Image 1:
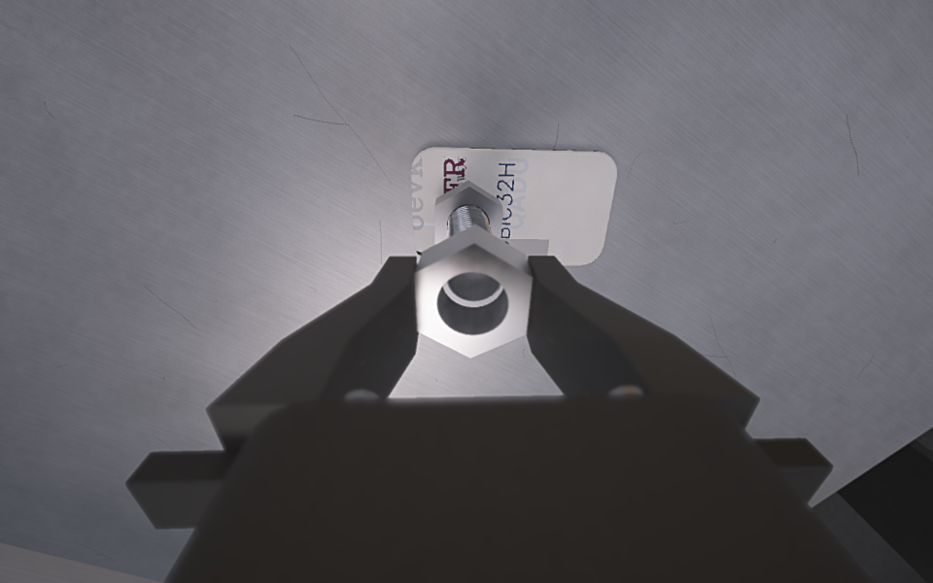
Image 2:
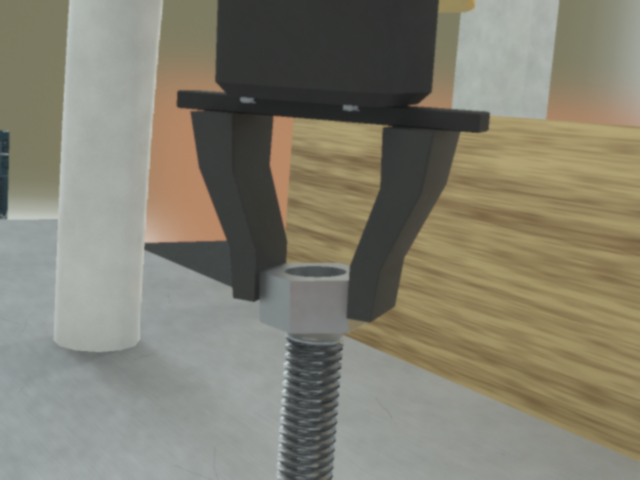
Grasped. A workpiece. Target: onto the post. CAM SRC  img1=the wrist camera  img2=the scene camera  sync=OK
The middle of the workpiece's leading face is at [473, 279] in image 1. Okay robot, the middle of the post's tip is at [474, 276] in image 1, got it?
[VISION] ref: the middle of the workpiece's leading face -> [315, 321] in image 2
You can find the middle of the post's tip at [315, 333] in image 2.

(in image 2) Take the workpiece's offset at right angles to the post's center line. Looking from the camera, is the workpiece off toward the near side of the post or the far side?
Far side
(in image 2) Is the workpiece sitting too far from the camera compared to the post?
Yes
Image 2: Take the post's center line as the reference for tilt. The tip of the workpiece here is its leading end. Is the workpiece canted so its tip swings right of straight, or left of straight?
Right
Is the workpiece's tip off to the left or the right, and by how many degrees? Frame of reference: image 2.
The right, 4°
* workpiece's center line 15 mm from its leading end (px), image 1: [472, 301]
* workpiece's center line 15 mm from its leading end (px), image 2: [315, 277]
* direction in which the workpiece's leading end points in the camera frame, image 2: [-0.01, 0.99, 0.14]
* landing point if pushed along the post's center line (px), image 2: [314, 332]
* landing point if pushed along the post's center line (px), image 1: [472, 274]
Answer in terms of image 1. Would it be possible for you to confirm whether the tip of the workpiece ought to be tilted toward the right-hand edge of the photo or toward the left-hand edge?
It ought to be tilted toward the left-hand edge.
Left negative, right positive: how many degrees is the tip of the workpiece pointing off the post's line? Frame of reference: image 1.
4°
